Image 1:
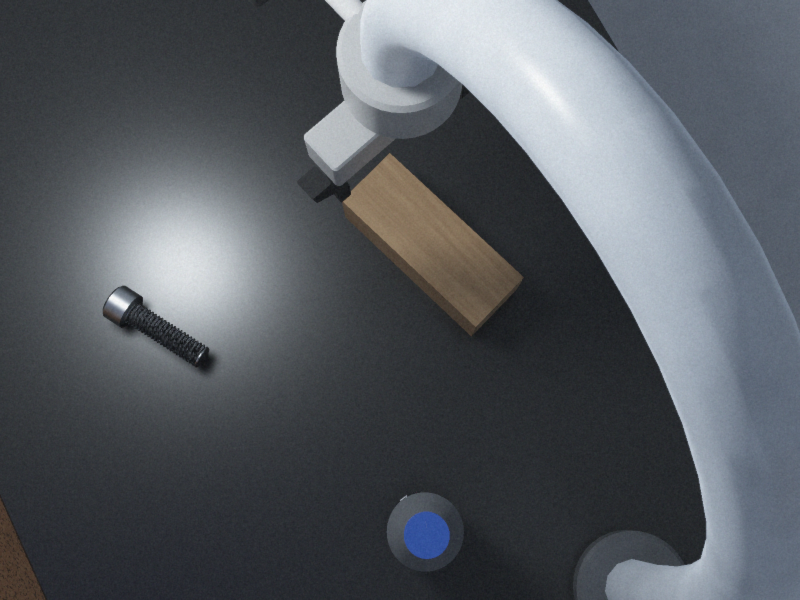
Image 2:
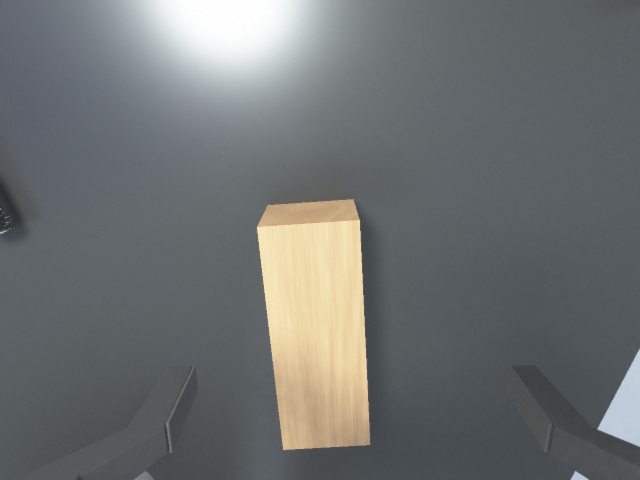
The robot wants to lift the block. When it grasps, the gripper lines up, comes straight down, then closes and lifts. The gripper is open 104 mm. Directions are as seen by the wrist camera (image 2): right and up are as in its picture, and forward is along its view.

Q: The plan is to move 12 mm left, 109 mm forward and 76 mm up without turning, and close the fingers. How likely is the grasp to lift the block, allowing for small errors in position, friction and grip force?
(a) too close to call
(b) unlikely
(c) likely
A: b
